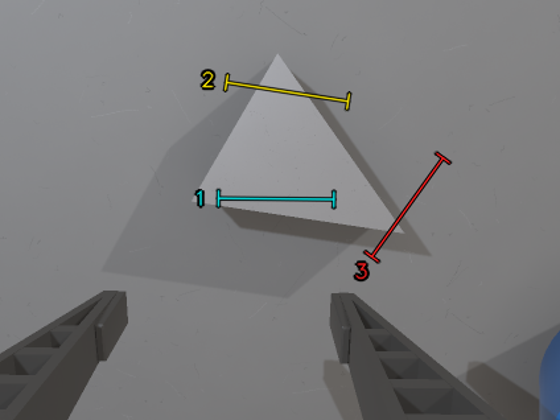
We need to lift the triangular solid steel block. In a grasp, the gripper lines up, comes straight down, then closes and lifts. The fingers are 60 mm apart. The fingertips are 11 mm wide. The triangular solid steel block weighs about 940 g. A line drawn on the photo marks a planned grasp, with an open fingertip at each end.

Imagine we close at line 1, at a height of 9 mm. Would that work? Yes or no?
No
